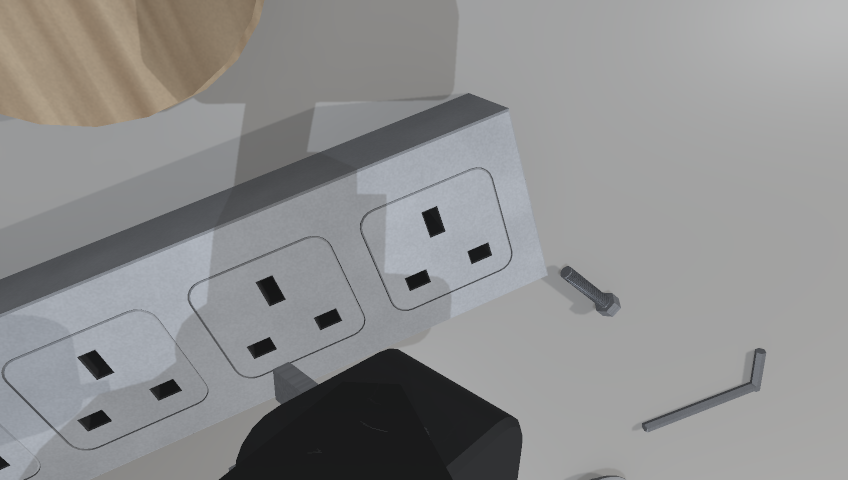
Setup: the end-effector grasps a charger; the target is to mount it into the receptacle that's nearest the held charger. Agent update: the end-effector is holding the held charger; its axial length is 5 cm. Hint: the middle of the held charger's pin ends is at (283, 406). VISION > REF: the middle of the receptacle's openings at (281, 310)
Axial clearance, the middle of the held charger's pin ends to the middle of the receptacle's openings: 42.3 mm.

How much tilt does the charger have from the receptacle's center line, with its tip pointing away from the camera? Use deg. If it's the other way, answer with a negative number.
4
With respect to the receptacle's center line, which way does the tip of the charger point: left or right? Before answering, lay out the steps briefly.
Tip at (283, 406)
10 mm back along its center line: (308, 429)
If it were straight, that would be at (283, 439)
The difference has a component of 25.5 px right
At about 4.89 px/mm, that's 25.5 / 4.89 = 5.2 mm
Its tail end leans asin(5.2 / 10) = 31° that way, so its tip points left
Final answer: Left
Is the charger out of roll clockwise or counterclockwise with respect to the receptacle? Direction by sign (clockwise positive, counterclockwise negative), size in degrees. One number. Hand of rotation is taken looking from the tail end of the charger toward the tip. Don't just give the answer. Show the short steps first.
Across its tip, its midline runs from (223, 439) to (333, 379)
Matched to the receptacle, that would run from (230, 456) to (329, 363)
So it's rolled about 22° clockwise
Final answer: 22
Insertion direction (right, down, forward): [-0.26, -0.39, 0.88]
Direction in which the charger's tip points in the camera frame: [-0.73, -0.27, 0.63]
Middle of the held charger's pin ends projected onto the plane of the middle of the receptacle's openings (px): (281, 310)
